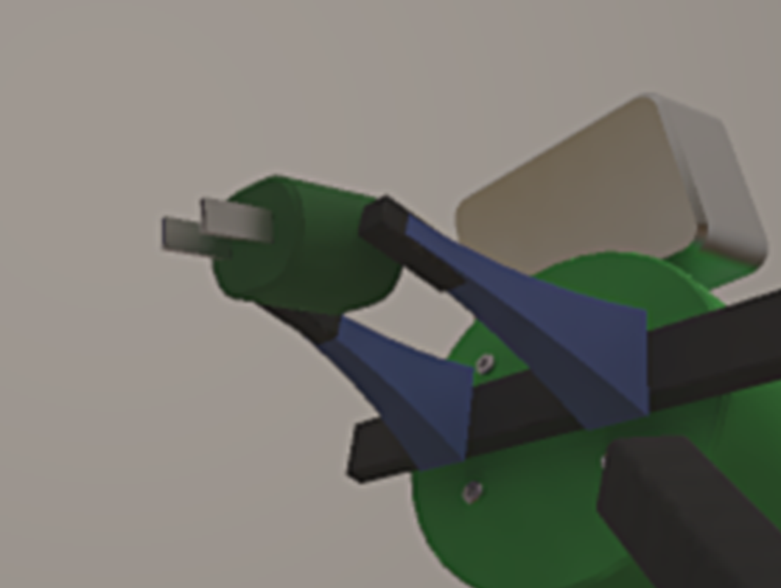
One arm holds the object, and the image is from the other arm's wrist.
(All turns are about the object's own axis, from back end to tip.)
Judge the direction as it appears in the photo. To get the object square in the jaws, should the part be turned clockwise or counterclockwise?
Counterclockwise
